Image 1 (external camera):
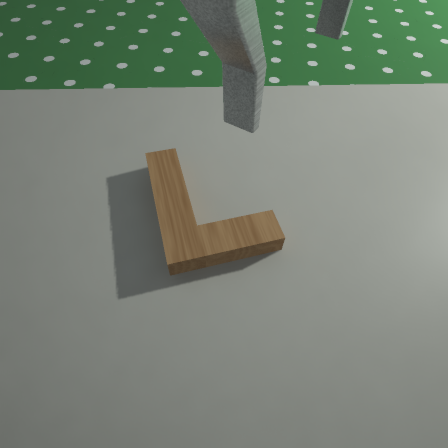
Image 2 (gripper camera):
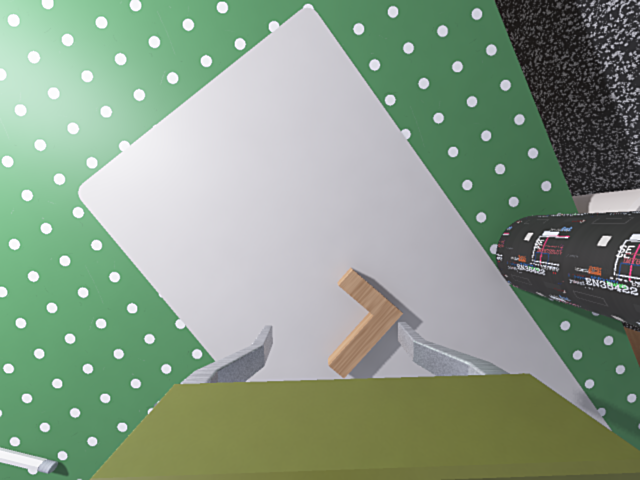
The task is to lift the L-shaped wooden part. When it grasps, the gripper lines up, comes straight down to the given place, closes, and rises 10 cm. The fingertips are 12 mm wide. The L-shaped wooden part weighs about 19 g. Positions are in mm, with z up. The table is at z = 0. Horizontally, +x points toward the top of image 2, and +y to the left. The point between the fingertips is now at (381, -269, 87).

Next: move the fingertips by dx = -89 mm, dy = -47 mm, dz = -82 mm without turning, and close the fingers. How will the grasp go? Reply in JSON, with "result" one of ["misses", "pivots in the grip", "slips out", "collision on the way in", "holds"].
{"result": "misses"}

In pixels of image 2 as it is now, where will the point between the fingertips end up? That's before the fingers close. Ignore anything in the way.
(375, 379)

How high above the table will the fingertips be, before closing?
5 mm
